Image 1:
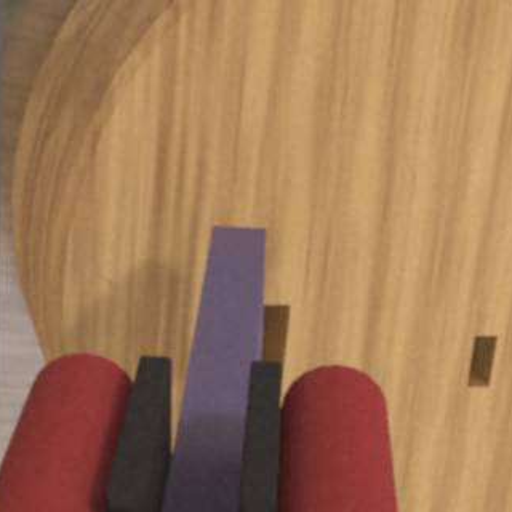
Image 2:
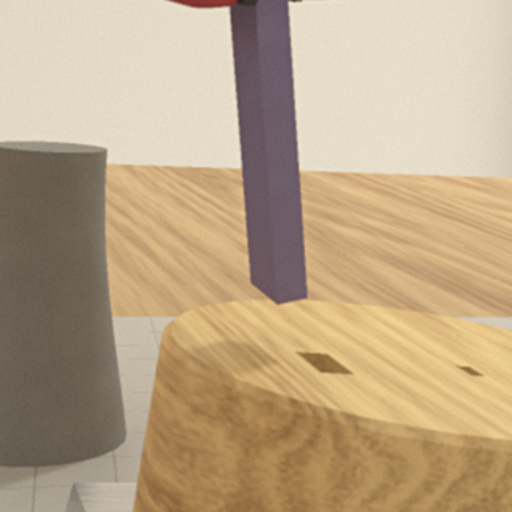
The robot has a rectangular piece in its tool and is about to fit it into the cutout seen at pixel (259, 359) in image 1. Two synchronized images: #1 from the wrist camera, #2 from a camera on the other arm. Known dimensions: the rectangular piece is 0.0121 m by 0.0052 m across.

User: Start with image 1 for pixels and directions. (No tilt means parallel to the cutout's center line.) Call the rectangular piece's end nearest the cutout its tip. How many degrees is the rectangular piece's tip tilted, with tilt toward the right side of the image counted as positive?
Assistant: 16°
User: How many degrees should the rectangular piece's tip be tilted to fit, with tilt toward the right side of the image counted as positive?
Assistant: -16°
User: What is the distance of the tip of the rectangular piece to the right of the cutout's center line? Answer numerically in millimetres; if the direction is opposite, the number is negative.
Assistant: -4
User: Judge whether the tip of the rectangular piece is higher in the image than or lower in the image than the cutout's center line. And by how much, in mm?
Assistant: 12 mm higher
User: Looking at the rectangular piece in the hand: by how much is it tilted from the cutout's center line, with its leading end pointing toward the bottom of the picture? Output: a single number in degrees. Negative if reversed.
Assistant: -3
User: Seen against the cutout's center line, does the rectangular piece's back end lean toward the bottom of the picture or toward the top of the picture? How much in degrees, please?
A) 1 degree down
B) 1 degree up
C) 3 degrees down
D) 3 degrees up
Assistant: C
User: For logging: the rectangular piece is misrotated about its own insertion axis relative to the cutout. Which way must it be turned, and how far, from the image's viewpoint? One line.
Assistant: clockwise 4 degrees
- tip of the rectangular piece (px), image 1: [238, 284]
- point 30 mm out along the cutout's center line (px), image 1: [340, 470]
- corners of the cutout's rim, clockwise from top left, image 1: [239, 303], [290, 305], [279, 412], [229, 412]
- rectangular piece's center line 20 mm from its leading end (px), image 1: [228, 368]
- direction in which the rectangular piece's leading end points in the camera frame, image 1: [-0.03, -0.49, 0.87]
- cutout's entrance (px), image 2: [324, 362]
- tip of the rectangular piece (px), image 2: [278, 290]
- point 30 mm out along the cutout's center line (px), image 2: [356, 177]
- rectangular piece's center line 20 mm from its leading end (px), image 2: [270, 173]
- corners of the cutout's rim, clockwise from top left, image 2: [294, 351], [327, 353], [355, 374], [320, 372]
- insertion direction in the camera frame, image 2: [-0.18, 0.98, 0.05]
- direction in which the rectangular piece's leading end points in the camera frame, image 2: [0.02, 0.97, 0.26]
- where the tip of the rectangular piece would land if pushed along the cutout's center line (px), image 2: [269, 343]
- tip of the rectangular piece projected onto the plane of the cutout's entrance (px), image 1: [218, 259]
